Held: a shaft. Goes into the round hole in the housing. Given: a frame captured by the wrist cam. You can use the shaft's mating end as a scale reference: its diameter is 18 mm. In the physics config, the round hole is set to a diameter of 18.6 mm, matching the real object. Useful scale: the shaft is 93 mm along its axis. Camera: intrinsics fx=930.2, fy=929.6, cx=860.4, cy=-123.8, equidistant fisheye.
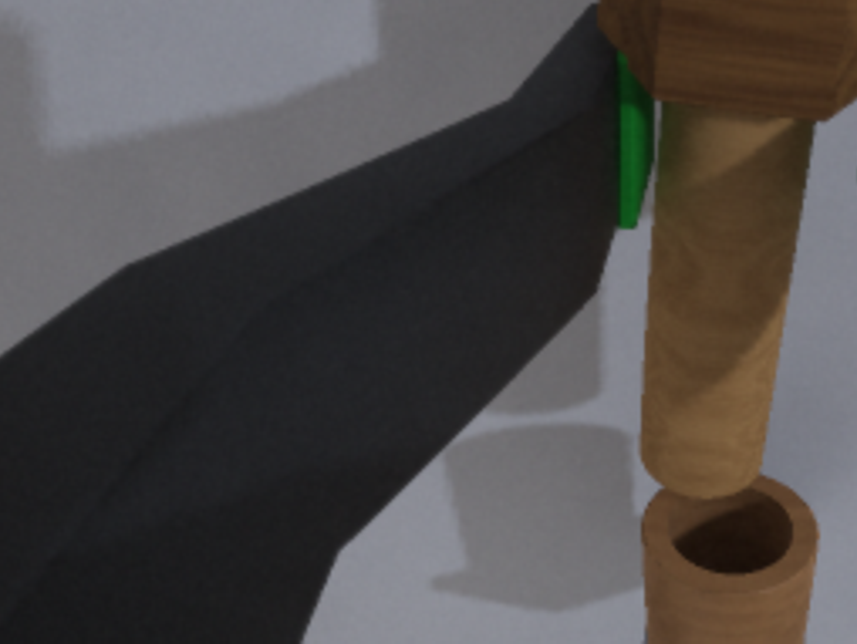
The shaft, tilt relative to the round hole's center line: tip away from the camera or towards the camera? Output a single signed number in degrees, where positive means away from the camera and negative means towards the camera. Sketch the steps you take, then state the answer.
If it were straight, the shaft would be seen about 43° from end-on
It's seen about 42° from end-on
Its tail end leans 43 - 42 = 1° towards the camera, so its tip points away from the camera
Final answer: +1
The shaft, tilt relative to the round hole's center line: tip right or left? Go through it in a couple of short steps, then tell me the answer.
Tip at [700, 453]
50 mm back along its center line: [731, 175]
If it were straight, that would be at [712, 168]
The difference has a component of 19.0 px right
At about 8.33 px/mm, that's 19.0 / 8.33 = 2.3 mm
Its tail end leans asin(2.3 / 50) = 3° that way, so its tip points left
Final answer: left
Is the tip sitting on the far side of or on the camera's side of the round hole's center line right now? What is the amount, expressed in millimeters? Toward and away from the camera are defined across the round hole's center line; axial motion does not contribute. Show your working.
Tip at [700, 453], round hole at [730, 527]
Gap along the axis ≈ 10.5 mm
Pushed straight in, it lands at [699, 497]
Its miss has a component of 28.4 px away from the camera
Scale that way ≈ 4.73 px/mm
Offset = 28.4 / 4.73 = 6.0 mm
Final answer: far side, 6.0 mm
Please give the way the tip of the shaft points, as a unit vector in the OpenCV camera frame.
[-0.16, 0.97, 0.20]
